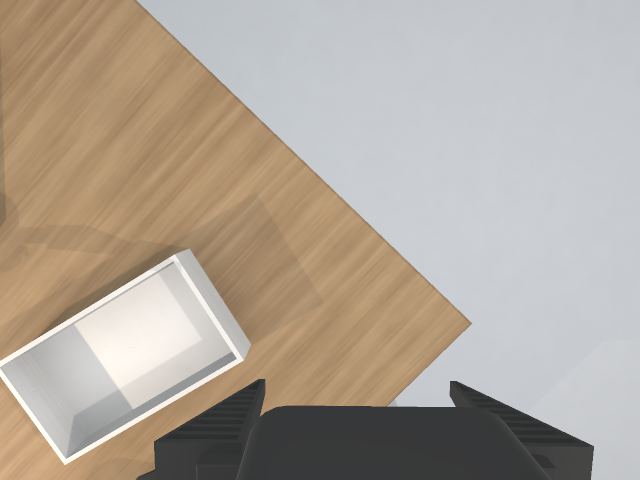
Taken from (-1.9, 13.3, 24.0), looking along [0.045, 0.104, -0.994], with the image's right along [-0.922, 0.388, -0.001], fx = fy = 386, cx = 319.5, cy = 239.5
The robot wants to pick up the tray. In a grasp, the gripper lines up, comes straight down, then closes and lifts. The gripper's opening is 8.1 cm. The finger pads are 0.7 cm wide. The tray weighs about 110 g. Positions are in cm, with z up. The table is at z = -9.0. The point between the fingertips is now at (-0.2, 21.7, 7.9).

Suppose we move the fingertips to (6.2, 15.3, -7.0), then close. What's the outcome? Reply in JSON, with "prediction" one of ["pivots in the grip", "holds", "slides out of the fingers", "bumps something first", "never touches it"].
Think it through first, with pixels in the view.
Open fingertips: (188, 256) and (287, 257)
Their height above the table: 2.0 cm
Way in: a finger hits the tray at (178, 263).
Answer: {"prediction": "bumps something first"}

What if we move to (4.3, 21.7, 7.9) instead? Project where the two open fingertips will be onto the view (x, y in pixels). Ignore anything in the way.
(173, 423) and (355, 425)

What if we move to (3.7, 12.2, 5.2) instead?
(121, 218) and (287, 220)
